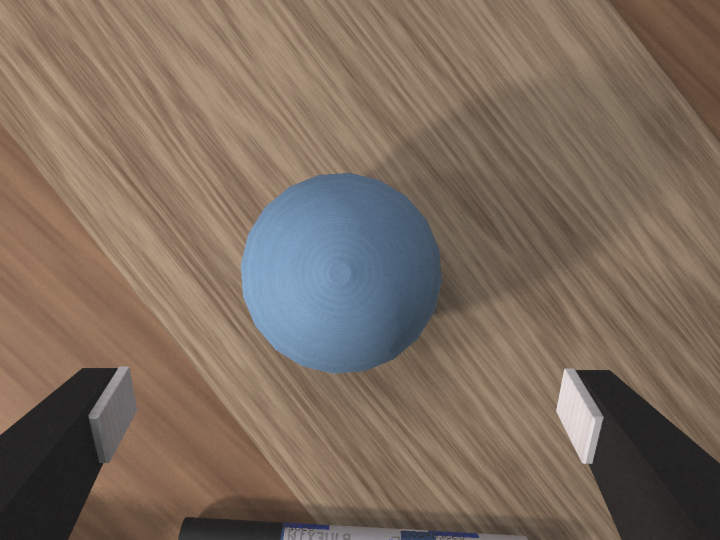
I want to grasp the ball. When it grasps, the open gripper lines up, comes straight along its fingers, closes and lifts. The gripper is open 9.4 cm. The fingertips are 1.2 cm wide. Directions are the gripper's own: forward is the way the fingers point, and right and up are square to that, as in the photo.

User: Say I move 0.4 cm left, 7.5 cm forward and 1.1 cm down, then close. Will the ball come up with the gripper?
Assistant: Yes

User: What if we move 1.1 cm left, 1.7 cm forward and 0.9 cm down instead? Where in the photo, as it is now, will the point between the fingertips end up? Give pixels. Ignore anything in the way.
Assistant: (306, 376)

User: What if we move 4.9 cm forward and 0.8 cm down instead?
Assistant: (348, 313)

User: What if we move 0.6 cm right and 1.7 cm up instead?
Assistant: (379, 323)
